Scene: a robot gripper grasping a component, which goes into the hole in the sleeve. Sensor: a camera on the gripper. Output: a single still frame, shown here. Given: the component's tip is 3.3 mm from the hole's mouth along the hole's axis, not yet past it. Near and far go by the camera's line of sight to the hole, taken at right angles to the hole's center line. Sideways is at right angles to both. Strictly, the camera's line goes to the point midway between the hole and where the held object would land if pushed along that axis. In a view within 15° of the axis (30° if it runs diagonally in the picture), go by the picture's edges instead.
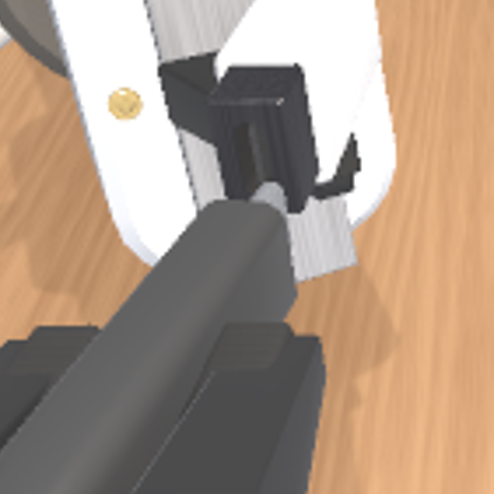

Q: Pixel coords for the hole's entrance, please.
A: (254, 160)
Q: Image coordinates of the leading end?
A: (277, 216)
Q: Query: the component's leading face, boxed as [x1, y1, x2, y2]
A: [261, 180, 292, 250]
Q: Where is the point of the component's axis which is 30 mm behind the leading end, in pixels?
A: (141, 408)
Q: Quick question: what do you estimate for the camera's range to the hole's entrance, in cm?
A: 12.9 cm
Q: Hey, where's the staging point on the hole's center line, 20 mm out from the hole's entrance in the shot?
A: (192, 279)
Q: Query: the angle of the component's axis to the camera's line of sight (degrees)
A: 37°
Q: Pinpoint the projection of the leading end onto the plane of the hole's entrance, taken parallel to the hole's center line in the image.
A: (285, 198)
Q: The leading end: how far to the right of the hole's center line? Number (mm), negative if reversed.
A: 4.4
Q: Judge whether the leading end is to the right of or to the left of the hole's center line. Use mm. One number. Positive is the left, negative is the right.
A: -4.4
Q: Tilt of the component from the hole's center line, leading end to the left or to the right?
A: Right
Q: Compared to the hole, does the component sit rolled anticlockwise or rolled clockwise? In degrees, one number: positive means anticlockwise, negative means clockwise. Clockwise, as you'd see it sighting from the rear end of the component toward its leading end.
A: 0
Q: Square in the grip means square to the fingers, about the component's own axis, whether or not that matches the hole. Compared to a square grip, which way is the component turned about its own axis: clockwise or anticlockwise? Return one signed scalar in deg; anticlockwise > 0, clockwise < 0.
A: 0
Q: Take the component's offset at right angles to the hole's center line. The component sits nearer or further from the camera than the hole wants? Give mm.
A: Further, 2.9 mm.
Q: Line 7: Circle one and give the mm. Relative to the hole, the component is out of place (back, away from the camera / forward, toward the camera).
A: Back, away from the camera, 2.9 mm
